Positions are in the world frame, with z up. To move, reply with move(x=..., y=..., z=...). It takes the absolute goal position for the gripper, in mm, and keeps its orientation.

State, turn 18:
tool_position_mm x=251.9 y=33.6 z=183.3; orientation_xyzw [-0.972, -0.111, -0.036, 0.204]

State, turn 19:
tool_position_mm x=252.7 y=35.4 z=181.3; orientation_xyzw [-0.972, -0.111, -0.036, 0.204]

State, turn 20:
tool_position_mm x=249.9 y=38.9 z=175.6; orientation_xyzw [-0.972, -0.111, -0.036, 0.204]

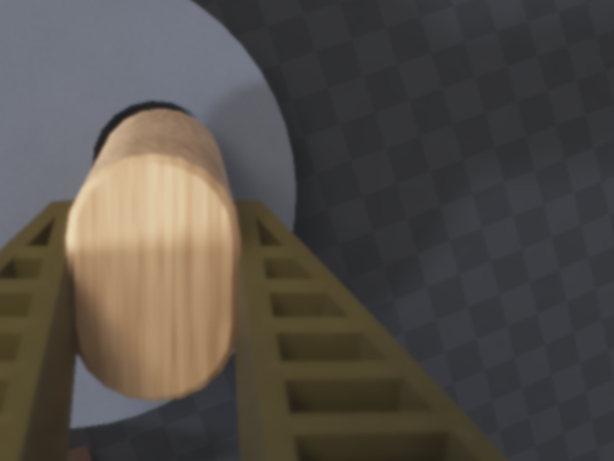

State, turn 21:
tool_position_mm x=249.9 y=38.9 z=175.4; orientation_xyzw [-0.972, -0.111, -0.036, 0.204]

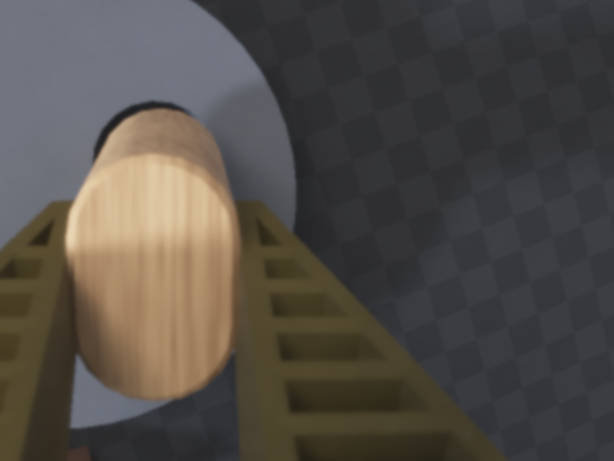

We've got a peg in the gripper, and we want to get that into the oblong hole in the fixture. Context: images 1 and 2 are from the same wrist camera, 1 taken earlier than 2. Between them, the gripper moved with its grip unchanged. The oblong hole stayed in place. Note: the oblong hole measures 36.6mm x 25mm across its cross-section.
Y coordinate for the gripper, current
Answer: 38.9

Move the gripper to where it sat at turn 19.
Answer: move(x=252.7, y=35.4, z=181.3)

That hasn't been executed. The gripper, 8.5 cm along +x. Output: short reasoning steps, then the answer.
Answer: Now at x=249.9 y=38.9 z=175.4
Move by x=85.0 y=0.0 z=0.0
x: 249.9 + 85.0 = 334.9
y: 38.9 + 0.0 = 38.9
z: 175.4 + 0.0 = 175.4
Answer: move(x=334.9, y=38.9, z=175.4)
